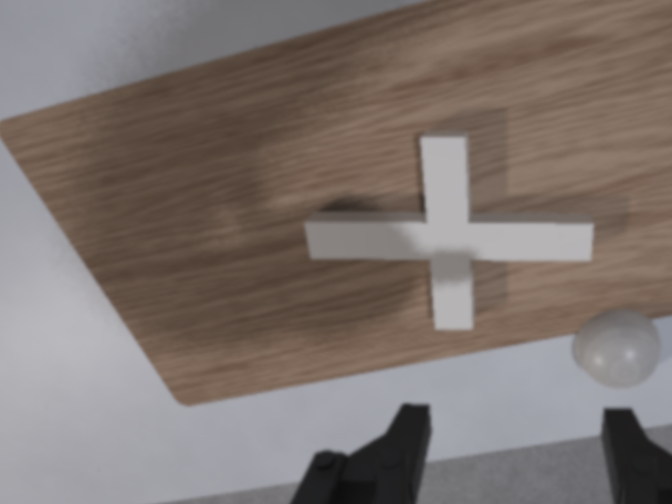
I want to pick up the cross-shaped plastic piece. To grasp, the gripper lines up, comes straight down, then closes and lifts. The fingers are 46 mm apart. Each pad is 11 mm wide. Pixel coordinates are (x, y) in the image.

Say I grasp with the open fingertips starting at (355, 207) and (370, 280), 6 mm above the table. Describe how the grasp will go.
It's held firmly, and lifts cleanly.
